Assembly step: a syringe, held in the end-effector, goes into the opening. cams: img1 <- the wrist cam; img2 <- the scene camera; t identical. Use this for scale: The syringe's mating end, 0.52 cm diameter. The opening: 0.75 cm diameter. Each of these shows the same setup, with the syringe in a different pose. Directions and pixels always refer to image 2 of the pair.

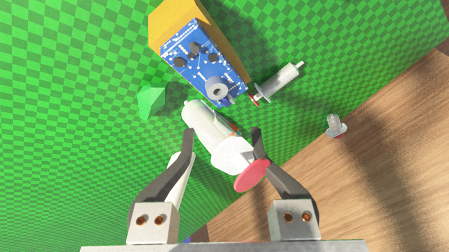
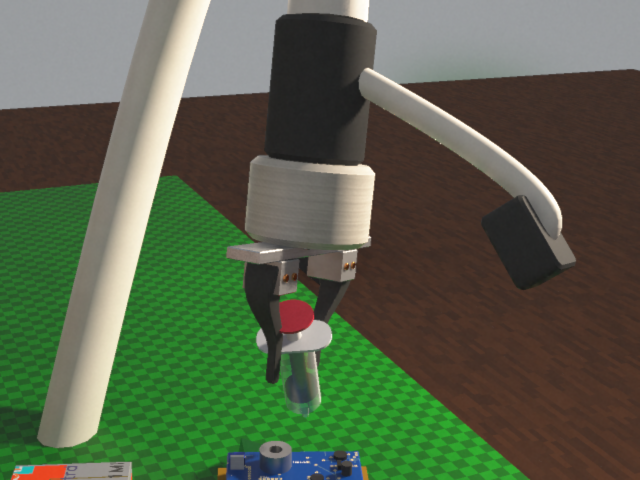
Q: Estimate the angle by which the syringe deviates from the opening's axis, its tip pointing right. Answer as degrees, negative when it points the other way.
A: 7
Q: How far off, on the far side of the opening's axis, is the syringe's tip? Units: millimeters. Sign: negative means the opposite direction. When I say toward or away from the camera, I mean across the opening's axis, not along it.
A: 21.1
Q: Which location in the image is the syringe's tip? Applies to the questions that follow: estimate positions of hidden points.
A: (305, 414)

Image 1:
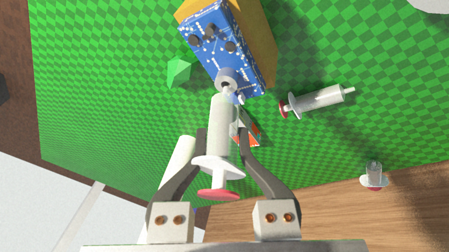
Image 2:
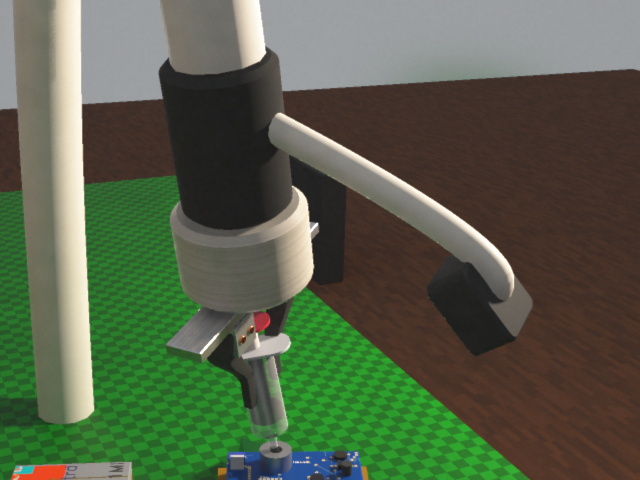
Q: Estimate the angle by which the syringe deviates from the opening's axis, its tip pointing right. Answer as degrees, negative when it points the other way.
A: 11
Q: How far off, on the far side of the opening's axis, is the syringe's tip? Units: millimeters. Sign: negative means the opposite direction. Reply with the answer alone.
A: -0.6
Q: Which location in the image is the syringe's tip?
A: (274, 446)

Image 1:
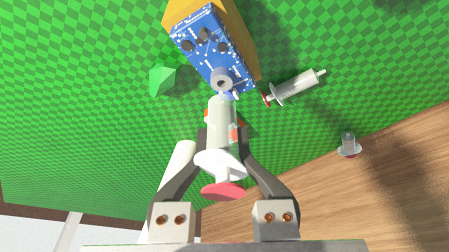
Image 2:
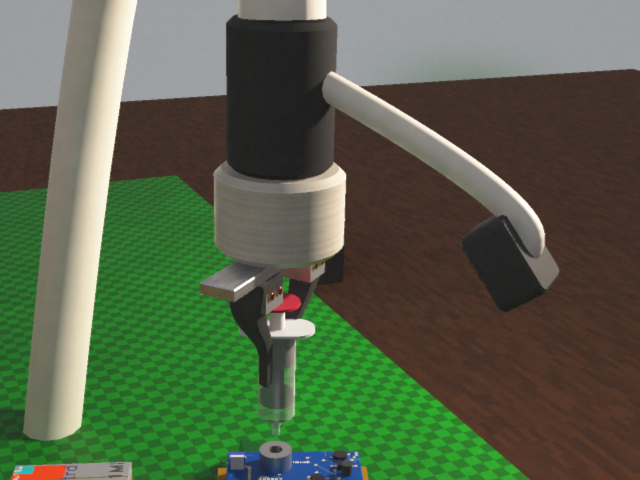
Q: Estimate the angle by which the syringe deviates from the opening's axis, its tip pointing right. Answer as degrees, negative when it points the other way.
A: 0
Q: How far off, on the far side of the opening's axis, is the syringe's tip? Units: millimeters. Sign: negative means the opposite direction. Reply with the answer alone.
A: 0.0
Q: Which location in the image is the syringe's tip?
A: (275, 433)

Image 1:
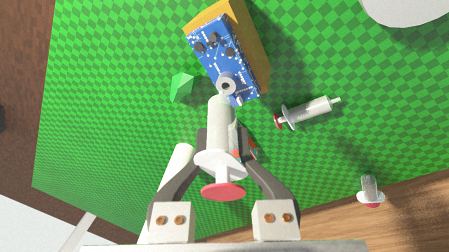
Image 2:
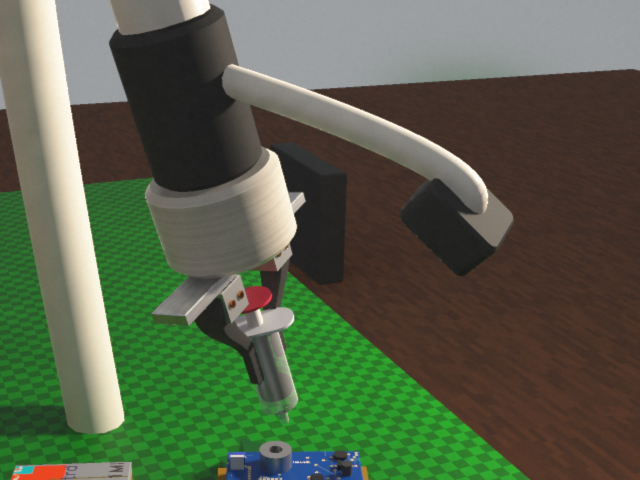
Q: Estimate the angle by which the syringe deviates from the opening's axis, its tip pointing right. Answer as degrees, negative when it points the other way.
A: 15
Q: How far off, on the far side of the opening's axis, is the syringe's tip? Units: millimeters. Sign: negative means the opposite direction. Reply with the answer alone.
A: -3.4
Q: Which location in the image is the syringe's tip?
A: (285, 421)
